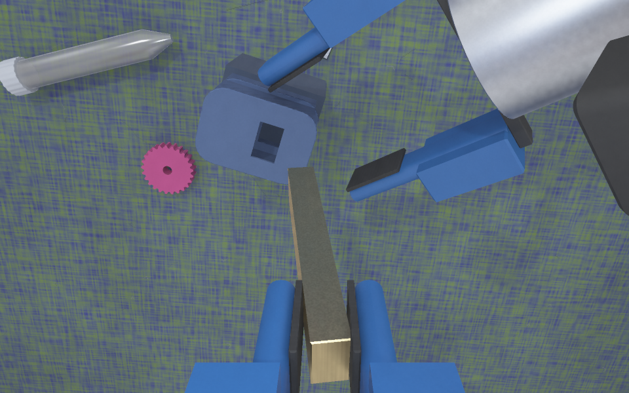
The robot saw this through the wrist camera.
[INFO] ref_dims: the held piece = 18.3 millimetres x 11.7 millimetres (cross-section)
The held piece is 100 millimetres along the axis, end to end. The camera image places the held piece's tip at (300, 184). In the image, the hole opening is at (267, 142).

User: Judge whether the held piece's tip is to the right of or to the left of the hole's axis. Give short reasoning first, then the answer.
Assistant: Tip at (300, 184), hole at (267, 142)
Gap along the axis ≈ 17.0 mm
Pushed straight in, it lands at (302, 171)
Its miss has a component of 41.3 px to the right
Scale that way ≈ 2.05 px/mm
Offset = 41.3 / 2.05 = 20.1 mm
So: right

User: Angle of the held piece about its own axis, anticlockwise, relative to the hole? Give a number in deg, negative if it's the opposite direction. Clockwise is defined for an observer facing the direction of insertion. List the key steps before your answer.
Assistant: Across its tip, its midline runs from (289, 184) to (312, 183)
Matched to the hole, that would run from (289, 181) to (312, 186)
So it's rolled about 18° anticlockwise
So: 18

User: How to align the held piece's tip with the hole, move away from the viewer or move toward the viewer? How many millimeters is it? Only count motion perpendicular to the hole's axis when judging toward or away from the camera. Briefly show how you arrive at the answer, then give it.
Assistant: Tip at (300, 184), hole at (267, 142)
Gap along the axis ≈ 17.0 mm
Pushed straight in, it lands at (302, 171)
Its miss has a component of 18.7 px away from the viewer
Scale that way ≈ 1.93 px/mm
Offset = 18.7 / 1.93 = 9.7 mm
So: toward, 9.7 mm

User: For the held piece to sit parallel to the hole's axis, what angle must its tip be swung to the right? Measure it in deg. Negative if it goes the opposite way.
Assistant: 10

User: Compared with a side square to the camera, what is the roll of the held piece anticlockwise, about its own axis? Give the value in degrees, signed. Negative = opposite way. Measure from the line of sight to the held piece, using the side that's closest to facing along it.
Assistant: -7

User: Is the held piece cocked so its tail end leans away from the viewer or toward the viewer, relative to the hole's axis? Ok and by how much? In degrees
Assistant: away, 7°

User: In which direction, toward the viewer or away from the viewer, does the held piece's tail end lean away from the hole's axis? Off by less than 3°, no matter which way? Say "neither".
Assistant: away

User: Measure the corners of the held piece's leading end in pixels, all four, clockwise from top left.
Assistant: (288, 168), (312, 167), (312, 199), (289, 200)

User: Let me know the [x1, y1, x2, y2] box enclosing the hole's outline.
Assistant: [250, 121, 284, 163]

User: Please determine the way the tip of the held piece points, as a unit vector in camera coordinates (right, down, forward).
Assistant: [-0.13, -0.54, 0.83]

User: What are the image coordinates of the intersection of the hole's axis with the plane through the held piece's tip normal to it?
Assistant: (262, 153)

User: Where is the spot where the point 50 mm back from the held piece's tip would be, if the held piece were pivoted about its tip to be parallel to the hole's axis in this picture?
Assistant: (294, 234)
